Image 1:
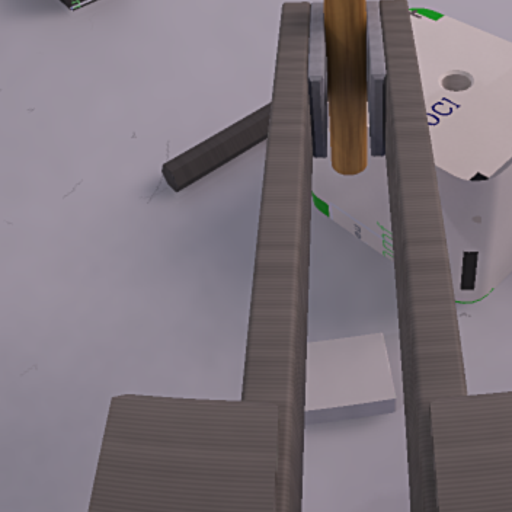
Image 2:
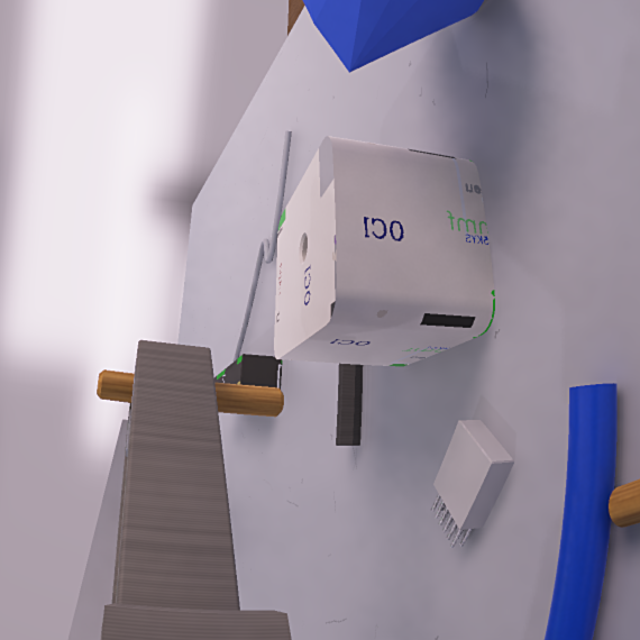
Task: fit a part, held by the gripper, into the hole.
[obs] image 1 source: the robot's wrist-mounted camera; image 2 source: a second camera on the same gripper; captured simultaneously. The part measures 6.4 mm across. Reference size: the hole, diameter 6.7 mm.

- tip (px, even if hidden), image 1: (349, 166)
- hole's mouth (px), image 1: (456, 80)
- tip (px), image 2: (281, 402)
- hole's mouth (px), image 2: (303, 248)
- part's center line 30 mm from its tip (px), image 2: (143, 389)
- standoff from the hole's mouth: 6.0 mm
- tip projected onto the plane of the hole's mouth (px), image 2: (307, 404)
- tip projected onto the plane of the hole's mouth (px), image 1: (351, 189)
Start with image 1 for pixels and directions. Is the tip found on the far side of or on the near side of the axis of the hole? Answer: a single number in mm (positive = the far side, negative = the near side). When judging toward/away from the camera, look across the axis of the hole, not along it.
-33.8
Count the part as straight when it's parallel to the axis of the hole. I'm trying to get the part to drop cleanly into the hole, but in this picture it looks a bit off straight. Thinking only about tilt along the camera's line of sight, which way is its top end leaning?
Toward the camera
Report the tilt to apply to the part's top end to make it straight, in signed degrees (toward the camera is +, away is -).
-1.7°
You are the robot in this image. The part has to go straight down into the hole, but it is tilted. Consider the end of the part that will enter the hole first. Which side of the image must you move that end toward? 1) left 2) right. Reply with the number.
2
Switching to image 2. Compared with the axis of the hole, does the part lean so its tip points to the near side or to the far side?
far side
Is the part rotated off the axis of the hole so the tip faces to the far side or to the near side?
far side
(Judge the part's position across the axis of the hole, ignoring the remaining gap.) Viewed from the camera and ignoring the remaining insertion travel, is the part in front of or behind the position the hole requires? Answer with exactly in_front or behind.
in_front
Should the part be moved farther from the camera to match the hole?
Yes
